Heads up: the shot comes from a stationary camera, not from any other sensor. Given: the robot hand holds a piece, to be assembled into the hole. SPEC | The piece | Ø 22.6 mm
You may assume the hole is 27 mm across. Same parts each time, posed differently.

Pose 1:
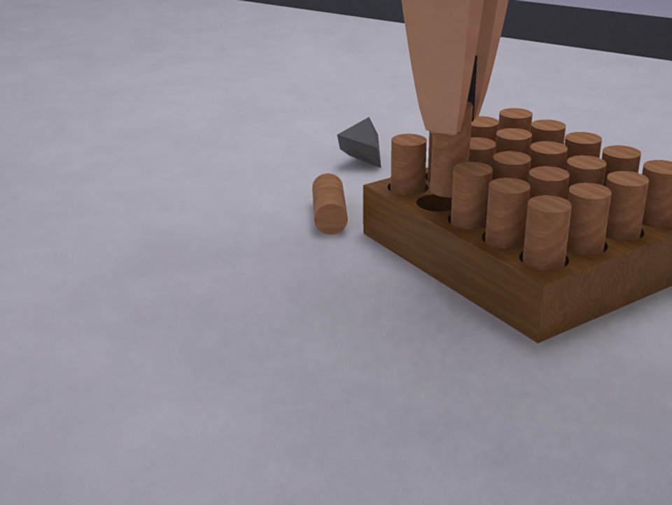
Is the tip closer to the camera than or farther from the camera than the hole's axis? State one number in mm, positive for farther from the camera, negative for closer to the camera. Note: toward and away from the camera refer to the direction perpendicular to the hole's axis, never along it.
-2.3
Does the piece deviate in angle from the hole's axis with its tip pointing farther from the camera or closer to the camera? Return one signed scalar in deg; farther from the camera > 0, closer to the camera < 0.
-1
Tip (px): (448, 190)
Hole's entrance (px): (437, 202)
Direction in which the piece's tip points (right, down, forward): [0.00, 0.90, 0.44]

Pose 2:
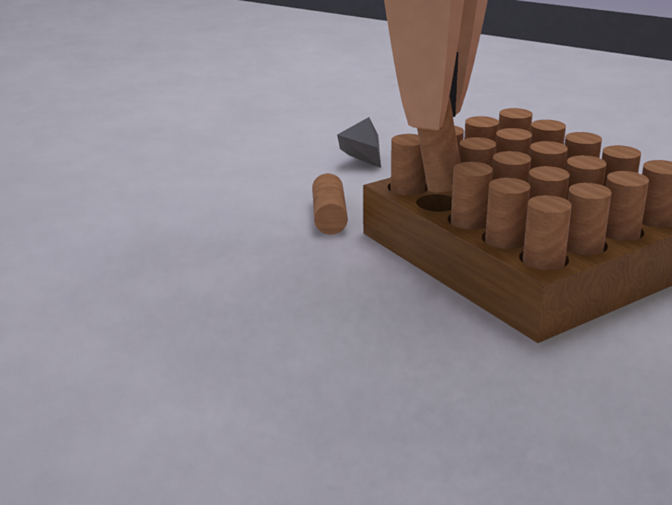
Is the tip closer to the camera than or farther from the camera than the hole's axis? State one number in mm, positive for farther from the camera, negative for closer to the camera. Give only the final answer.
+1.4
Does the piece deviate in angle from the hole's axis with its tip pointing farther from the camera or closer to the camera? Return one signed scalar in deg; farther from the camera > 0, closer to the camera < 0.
-6
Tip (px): (445, 186)
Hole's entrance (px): (437, 202)
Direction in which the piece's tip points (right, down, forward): [0.20, 0.92, 0.33]

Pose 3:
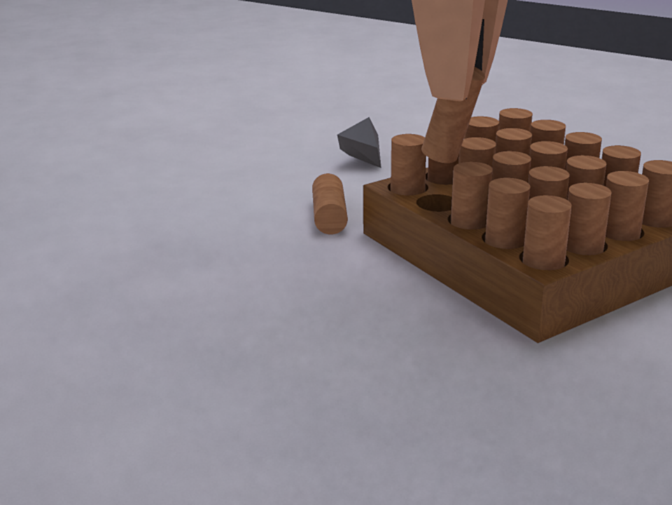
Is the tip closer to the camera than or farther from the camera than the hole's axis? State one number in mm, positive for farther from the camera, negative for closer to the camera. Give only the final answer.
+0.1
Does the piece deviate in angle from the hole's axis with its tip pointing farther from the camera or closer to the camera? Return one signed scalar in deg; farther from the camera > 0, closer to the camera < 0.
+7
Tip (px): (439, 153)
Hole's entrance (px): (437, 202)
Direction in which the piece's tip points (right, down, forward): [-0.22, 0.79, 0.57]

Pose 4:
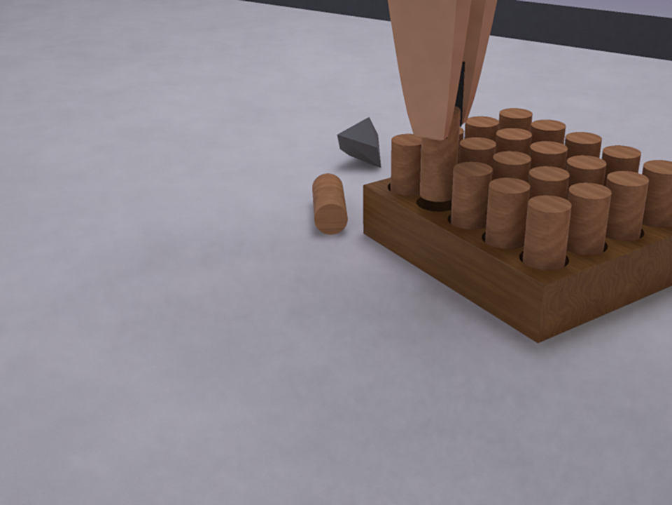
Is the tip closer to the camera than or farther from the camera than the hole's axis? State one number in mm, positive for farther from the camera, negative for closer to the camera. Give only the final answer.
0.0
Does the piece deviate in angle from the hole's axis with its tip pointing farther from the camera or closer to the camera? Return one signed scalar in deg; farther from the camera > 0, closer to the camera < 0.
0
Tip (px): (437, 194)
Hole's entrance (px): (437, 202)
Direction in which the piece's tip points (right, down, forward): [0.01, 0.89, 0.46]
